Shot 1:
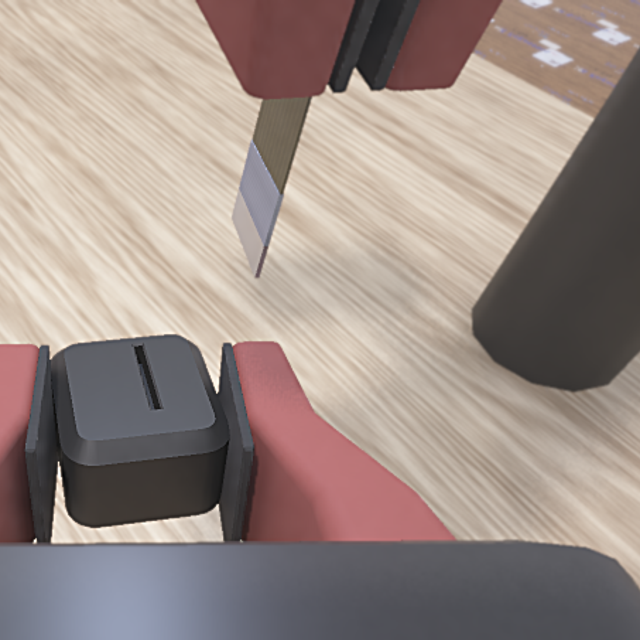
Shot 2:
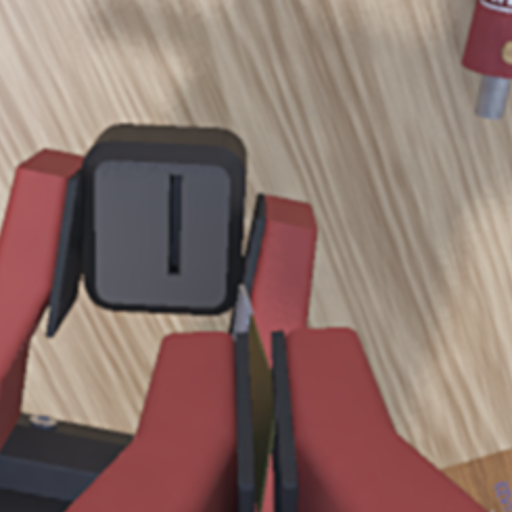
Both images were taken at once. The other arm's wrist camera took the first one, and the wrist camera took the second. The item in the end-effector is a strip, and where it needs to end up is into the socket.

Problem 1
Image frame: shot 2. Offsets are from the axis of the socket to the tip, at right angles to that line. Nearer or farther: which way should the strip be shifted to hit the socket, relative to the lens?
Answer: Nearer
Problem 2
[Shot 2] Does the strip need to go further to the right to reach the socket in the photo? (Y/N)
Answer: N
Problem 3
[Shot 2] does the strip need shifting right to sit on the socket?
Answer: no
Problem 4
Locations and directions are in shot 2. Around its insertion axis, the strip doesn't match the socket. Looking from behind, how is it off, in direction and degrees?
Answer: Clockwise by 5°
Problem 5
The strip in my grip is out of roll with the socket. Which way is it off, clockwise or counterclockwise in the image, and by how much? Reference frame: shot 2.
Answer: Clockwise, by 5°.
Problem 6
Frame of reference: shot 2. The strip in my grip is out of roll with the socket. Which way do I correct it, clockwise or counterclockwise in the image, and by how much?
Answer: Counterclockwise, by 5°.
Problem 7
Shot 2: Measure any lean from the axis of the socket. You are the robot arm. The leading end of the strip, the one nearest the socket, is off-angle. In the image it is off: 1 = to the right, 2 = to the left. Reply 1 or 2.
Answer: 2
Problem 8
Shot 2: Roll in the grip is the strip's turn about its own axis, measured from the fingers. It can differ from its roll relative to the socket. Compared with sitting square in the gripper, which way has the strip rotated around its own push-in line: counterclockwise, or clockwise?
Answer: It has rotated clockwise, by 9 degrees.
